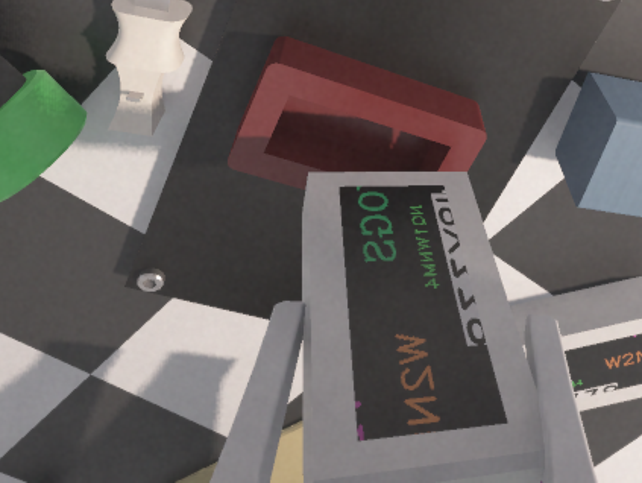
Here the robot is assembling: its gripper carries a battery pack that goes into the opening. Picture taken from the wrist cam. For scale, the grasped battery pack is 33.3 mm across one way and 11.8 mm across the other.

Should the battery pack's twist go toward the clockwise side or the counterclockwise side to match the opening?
clockwise
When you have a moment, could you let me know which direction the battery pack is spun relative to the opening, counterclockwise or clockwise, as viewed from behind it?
Counterclockwise
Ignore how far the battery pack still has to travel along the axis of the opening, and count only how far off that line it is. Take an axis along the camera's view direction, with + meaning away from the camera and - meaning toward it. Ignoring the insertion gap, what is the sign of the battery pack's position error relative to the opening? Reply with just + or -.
+
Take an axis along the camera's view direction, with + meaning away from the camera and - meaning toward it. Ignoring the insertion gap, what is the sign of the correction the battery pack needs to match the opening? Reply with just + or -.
-
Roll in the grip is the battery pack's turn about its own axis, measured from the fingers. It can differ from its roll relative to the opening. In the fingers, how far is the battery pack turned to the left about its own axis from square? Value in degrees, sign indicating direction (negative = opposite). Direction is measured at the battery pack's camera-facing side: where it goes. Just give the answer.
-9
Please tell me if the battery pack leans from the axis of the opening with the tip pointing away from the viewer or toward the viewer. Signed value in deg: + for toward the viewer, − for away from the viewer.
+4
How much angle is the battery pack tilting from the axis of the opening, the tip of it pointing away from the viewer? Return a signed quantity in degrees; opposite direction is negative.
-4
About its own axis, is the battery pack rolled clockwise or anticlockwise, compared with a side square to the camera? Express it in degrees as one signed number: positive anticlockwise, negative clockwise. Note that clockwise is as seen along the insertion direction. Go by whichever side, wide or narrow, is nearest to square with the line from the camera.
-16
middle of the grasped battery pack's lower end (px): (384,187)
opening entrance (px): (358,149)
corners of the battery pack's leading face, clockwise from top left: (314,172), (458,171), (449,202), (309,205)
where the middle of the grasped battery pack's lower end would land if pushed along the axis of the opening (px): (384,166)
